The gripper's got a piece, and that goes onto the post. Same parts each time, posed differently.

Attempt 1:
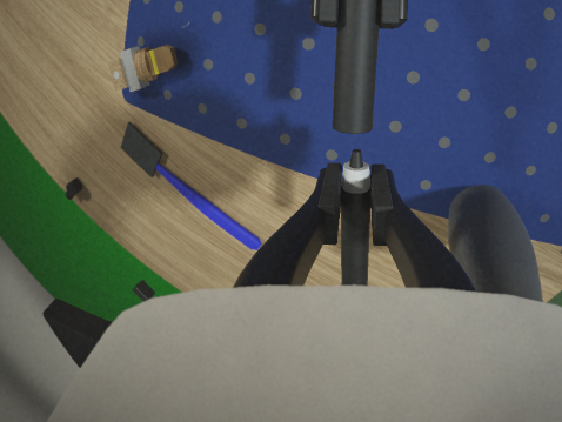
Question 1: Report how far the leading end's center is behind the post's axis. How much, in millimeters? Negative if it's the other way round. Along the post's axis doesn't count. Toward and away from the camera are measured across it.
2.5
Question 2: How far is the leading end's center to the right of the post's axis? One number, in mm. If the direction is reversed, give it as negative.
-1.7
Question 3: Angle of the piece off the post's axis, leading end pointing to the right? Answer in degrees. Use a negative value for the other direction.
-1.7
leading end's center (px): [352, 128]
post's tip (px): [356, 150]
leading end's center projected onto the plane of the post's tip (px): [351, 148]

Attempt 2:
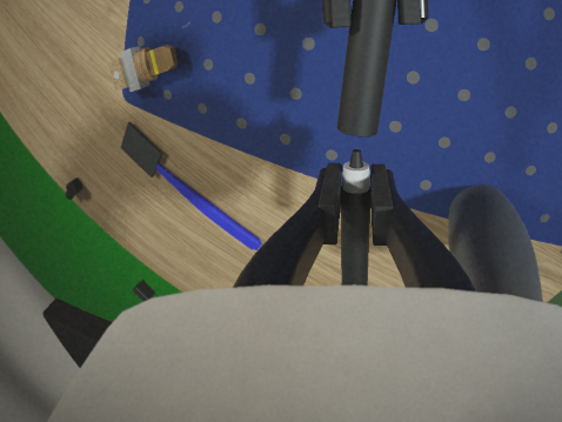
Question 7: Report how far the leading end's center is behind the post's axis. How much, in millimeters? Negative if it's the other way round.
0.0
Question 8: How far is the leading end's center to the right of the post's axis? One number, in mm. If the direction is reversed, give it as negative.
0.0
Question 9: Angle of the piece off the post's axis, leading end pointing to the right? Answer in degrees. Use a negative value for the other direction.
-5.9
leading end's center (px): [357, 130]
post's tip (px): [356, 150]
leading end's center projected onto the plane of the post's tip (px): [356, 150]

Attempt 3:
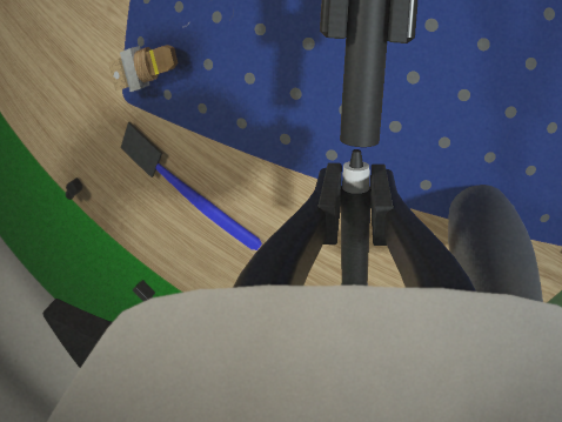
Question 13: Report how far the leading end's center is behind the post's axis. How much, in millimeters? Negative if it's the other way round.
2.7
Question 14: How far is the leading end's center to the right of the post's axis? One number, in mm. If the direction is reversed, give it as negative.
1.0
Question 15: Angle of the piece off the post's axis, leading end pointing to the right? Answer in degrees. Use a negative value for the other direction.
-2.3
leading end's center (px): [359, 141]
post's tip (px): [356, 150]
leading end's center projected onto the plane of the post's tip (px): [359, 148]

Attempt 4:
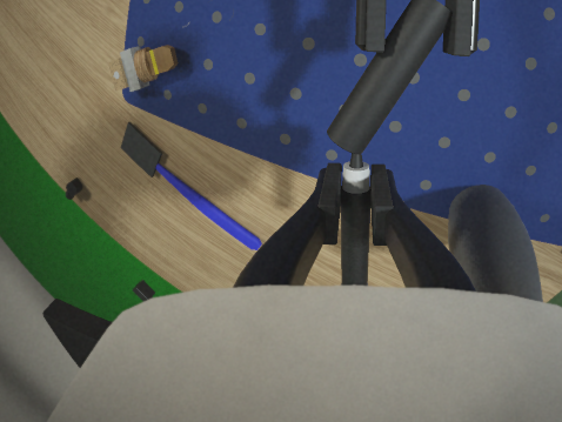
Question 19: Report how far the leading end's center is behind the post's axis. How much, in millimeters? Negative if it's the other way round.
-4.1
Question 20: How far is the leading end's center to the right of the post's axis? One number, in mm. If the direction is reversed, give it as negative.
-4.3
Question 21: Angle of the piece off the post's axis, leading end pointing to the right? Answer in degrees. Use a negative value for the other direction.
-30.6
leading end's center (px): [344, 141]
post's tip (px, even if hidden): [356, 150]
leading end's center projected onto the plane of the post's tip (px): [344, 154]

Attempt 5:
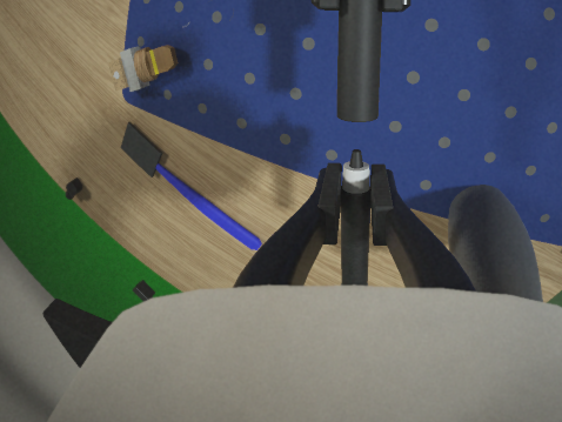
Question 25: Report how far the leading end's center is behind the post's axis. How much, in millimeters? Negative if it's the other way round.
0.0
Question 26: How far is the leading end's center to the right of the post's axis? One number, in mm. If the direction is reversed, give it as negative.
0.0
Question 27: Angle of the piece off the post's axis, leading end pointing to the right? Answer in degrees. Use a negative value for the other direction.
0.0
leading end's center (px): [357, 116]
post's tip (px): [356, 150]
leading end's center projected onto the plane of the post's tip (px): [356, 150]

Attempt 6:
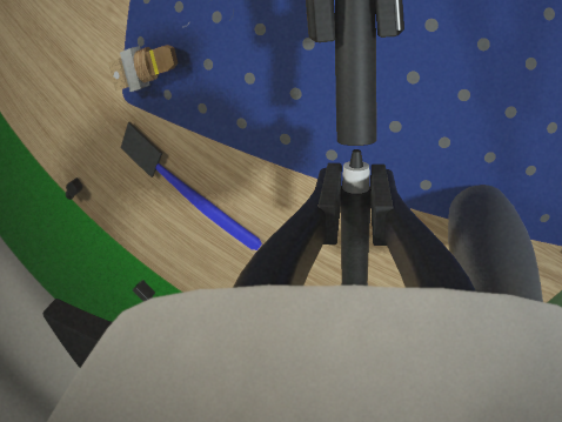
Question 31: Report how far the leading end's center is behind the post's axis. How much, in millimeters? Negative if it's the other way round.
1.7
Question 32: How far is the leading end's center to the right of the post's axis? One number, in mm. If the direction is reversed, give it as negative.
-0.1
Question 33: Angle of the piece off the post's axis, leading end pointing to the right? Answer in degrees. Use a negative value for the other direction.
2.2
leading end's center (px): [356, 141]
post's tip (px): [356, 150]
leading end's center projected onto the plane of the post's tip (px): [356, 149]
